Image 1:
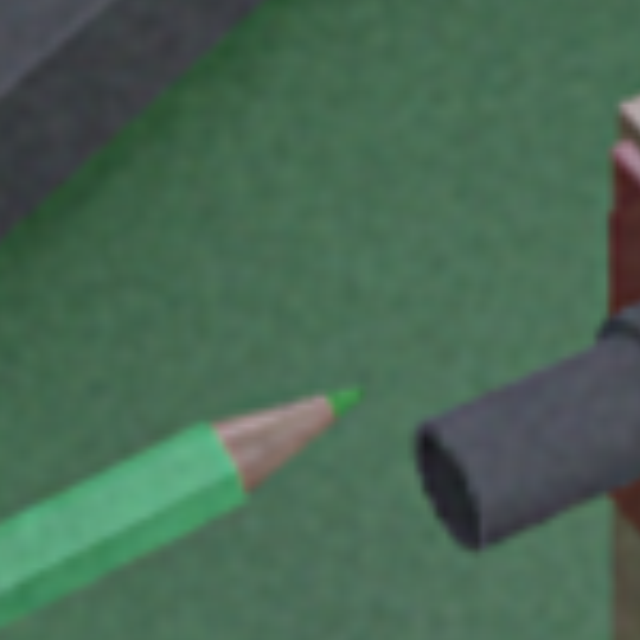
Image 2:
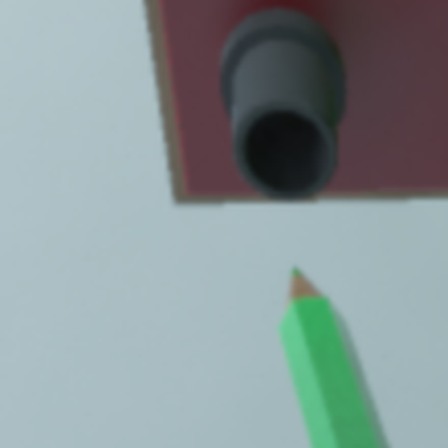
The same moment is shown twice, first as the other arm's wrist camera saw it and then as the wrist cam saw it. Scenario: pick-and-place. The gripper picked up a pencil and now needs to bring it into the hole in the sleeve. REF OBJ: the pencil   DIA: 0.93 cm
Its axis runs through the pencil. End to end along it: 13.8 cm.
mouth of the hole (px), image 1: (446, 488)
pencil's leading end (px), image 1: (362, 391)
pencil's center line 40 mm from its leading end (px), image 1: (13, 569)
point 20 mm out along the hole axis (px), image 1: (267, 569)
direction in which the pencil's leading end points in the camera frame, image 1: [0.87, -0.47, 0.18]
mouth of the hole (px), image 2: (285, 152)
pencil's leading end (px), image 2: (295, 270)
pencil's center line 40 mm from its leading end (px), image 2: (341, 418)
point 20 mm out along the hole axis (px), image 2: (287, 212)
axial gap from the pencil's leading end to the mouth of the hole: 0.2 mm
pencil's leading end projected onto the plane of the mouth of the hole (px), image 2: (295, 269)
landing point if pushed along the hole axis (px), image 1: (364, 390)
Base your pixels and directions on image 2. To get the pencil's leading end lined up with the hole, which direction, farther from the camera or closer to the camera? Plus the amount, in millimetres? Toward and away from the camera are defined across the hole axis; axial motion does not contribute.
closer, 16.6 mm
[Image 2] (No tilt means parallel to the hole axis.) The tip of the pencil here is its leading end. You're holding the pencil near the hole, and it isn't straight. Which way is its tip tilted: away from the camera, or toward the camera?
toward
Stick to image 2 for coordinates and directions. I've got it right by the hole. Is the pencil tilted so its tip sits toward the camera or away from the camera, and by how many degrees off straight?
Tip toward the camera, 2°
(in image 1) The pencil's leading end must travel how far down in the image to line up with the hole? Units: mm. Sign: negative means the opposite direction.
12.3
